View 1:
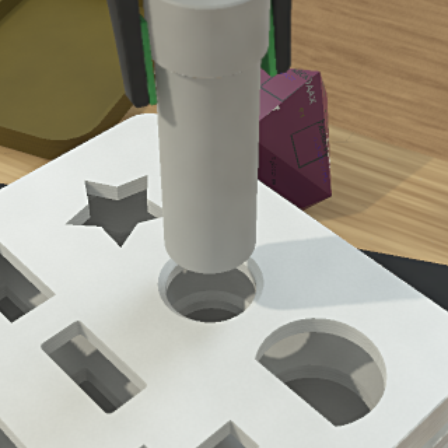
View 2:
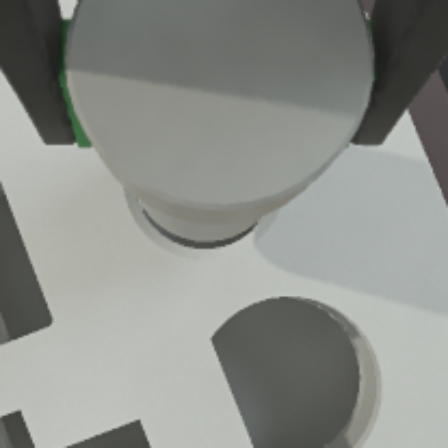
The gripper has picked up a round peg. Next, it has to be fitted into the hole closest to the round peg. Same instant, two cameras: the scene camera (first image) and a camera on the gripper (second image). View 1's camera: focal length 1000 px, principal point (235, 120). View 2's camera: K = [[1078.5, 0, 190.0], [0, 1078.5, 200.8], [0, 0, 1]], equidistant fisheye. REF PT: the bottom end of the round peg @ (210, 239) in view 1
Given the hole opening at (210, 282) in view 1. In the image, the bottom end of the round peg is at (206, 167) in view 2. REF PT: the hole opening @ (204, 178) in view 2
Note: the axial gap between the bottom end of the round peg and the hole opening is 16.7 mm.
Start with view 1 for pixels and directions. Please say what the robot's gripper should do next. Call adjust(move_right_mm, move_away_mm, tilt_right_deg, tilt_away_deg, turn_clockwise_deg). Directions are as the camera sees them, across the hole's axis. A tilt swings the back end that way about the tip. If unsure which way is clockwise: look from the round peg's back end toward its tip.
adjust(0.0, 0.0, 0, 0, 0)
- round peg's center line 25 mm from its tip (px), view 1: (209, 168)
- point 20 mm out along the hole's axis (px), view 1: (210, 230)
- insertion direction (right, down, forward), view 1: [-0.01, 0.78, 0.63]
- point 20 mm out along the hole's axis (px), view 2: (206, 164)
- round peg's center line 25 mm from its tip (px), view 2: (208, 144)
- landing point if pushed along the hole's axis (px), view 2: (204, 178)
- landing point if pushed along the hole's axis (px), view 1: (210, 282)
